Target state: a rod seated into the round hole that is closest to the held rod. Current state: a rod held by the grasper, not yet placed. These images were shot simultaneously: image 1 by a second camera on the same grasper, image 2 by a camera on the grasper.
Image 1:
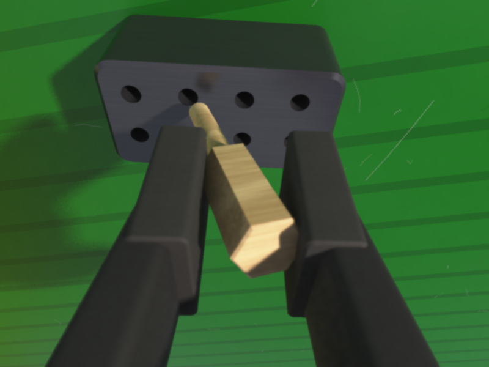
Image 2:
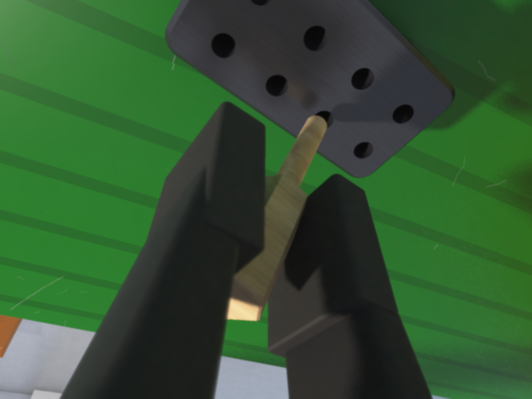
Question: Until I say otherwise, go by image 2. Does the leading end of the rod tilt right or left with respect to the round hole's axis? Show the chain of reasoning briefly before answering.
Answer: Leading end at [316, 124]
50 mm back along its center line: [260, 232]
If it were straight, that would be at [347, 244]
The difference has a component of 79.6 px left
At about 4.7 px/mm, that's 79.6 / 4.7 = 16.9 mm
Its rear end leans asin(16.9 / 50) = 20° that way, so its leading end points right
So: Right
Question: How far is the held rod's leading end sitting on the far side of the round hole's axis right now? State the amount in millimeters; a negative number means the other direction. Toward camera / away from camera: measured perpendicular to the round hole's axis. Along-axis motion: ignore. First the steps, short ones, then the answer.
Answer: Image 2: leading end at [316, 124], round hole at [323, 120]
Image 1: leading end at [198, 111], round hole at [188, 97]
Let g be the gap along the axis, d the offset away from image 2's camera, and s the offset to the right in image 2
s ≈ -2.4 mm
In image 2 it looks 0.8 mm out along the axis: 0.5 g + 0.86 d + 0.02 s = 0.8
In image 1 it looks 3.7 mm out along the axis: 0.55 g - 0.27 d + 0.79 s = 3.7
Solving: g = 8.3 mm, d = -3.8 mm
So: -3.8
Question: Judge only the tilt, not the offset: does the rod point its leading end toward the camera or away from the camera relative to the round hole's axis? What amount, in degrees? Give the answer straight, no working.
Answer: Away, 8°
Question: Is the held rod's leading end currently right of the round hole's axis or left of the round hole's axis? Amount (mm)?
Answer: Left, 2.4 mm
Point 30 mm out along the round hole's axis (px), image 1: [175, 154]
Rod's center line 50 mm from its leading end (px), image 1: [242, 196]
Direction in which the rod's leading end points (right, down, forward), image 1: [-0.31, -0.54, 0.78]
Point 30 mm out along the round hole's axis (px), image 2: [338, 174]
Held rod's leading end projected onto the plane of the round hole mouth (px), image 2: [313, 112]
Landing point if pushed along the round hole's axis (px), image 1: [201, 98]
